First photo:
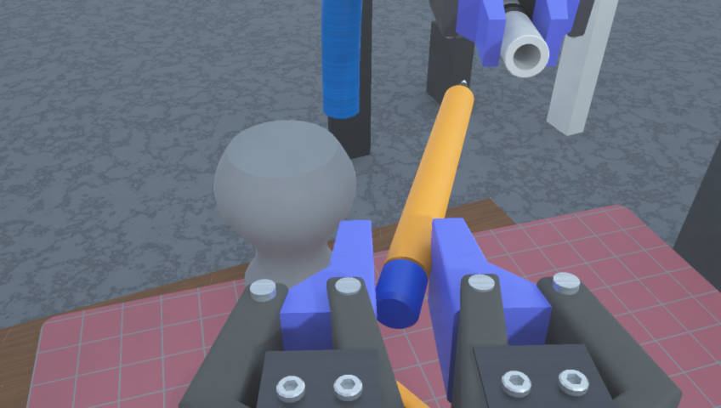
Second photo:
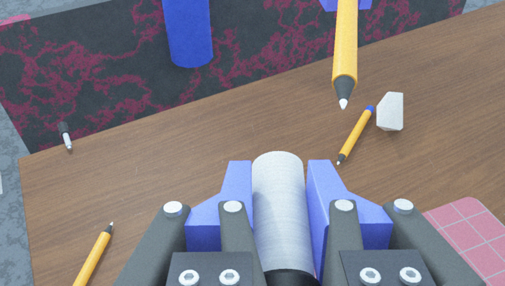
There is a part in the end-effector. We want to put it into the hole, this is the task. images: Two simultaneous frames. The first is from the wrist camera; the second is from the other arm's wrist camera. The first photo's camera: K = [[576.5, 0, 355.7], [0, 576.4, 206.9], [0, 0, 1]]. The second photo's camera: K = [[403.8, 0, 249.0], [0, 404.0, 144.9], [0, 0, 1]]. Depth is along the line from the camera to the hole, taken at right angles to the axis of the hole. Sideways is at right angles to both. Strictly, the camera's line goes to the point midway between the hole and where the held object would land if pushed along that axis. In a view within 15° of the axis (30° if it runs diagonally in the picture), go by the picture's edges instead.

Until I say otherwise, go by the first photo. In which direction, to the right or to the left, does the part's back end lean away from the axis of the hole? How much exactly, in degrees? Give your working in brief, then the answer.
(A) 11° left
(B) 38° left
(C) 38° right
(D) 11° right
Leading end at (464, 81)
50 mm back along its center line: (444, 145)
If it were straight, that would be at (476, 138)
The difference has a component of 32.0 px to the left
At about 3.37 px/mm, that's 32.0 / 3.37 = 9.5 mm
Its back end leans asin(9.5 / 50) = 11° that way, so its leading end points to the right
Final answer: A
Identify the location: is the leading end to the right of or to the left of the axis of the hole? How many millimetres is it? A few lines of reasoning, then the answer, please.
Leading end at (464, 81), hole at (526, 57)
Gap along the axis ≈ 29.3 mm
Pushed straight in, it lands at (458, 57)
Its miss has a component of 63.7 px to the left
Scale that way ≈ 2.54 px/mm
Offset = 63.7 / 2.54 = 25.1 mm
Final answer: Left, 25.1 mm
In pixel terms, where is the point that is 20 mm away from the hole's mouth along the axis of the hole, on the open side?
(535, 73)
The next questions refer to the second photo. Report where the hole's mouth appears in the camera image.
(277, 166)
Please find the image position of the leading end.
(343, 108)
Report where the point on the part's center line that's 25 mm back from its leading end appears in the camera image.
(344, 71)
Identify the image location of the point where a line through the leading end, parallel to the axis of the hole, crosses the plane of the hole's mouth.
(355, 166)
